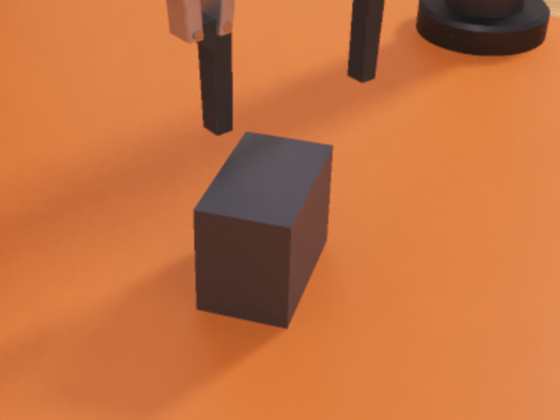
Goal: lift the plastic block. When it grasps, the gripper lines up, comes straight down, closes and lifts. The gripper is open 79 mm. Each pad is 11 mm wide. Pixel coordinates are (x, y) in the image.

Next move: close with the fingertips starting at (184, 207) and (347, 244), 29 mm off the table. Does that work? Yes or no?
Yes
